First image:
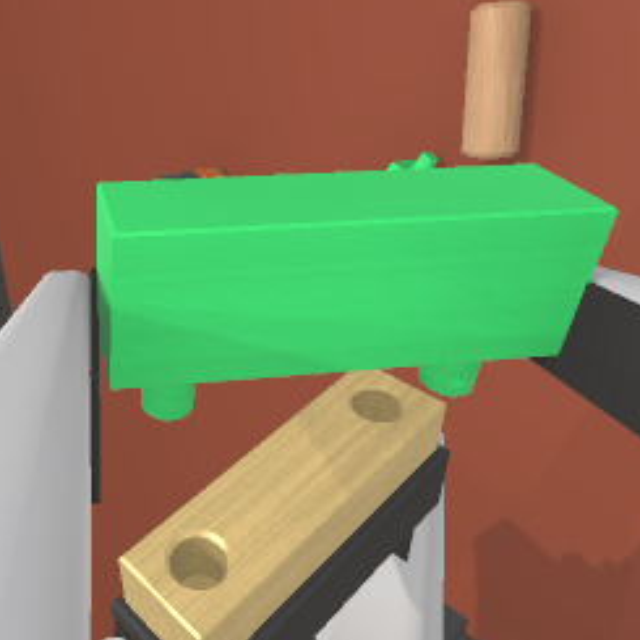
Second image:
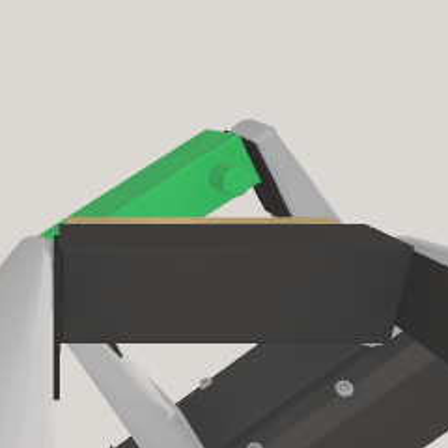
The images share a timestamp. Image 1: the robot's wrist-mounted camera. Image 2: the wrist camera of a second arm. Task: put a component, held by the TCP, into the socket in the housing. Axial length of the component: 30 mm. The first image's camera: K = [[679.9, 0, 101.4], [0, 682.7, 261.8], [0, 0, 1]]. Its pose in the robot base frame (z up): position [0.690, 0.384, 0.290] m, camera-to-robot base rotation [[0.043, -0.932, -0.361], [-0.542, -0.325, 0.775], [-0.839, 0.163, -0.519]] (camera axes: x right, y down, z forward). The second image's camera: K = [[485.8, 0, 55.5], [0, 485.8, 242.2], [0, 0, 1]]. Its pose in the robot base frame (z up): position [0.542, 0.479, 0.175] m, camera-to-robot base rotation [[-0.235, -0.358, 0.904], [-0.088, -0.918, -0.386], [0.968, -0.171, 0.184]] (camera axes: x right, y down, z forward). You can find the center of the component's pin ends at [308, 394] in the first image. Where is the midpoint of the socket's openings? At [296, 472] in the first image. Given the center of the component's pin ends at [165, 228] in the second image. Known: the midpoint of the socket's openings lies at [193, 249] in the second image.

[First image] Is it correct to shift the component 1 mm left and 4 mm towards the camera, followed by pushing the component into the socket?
Not yet. Swing the component's back end 6 deg left and 4 deg towards the camera, pivoting on its leading end. Roll it 32 deg counterclockwise, as seen from its back end. Then make that move, and push it straight in.

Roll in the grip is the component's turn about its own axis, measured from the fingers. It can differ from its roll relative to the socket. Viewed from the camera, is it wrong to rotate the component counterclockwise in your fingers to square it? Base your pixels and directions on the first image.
Yes

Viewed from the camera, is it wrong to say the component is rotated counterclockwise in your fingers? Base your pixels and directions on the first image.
No

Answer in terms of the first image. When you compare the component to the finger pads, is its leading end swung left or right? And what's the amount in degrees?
1 deg left
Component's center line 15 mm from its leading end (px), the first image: [327, 301]
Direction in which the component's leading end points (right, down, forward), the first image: [-0.01, 0.87, 0.49]
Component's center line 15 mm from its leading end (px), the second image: [146, 214]
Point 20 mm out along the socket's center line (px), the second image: [171, 223]
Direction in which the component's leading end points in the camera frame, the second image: [0.12, 0.28, -0.95]
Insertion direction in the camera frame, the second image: [0.00, 0.32, -0.95]
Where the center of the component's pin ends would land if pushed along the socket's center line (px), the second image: [177, 244]
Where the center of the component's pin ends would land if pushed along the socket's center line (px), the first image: [304, 455]
